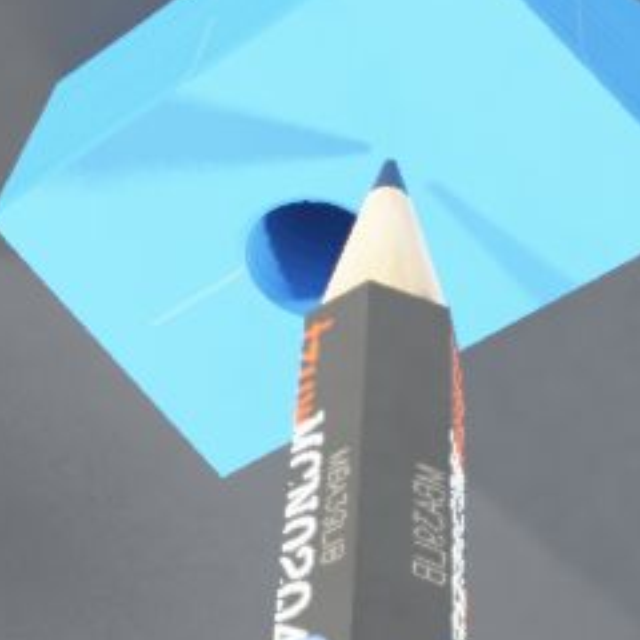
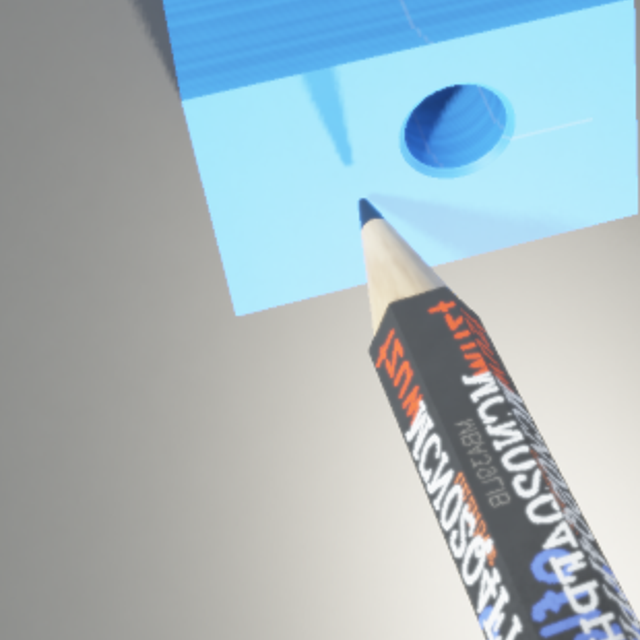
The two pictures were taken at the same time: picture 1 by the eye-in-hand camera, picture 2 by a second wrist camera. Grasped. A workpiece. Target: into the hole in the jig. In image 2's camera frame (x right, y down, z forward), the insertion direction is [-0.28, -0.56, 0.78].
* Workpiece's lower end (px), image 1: (390, 164)
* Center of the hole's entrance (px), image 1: (315, 265)
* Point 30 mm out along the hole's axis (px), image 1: (276, 469)
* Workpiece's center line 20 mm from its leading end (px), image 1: (384, 320)
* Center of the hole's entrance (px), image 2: (457, 131)
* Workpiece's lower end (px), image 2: (362, 202)
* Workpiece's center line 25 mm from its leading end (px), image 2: (432, 351)
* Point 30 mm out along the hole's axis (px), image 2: (545, 337)
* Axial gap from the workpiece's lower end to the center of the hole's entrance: 2.1 mm
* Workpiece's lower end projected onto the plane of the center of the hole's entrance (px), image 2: (358, 189)
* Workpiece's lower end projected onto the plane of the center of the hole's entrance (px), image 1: (391, 153)
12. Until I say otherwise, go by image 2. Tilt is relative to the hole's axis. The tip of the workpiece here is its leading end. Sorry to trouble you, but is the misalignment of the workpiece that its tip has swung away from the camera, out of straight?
Yes
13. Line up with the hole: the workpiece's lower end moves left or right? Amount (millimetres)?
11.7 mm right
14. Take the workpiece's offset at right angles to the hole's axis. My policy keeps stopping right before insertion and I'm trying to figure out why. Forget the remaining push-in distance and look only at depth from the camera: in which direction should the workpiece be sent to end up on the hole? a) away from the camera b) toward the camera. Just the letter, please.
b
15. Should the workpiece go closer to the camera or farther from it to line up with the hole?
Closer
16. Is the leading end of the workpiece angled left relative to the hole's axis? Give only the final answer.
Yes
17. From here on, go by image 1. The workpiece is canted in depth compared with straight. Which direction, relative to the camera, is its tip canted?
Toward the camera
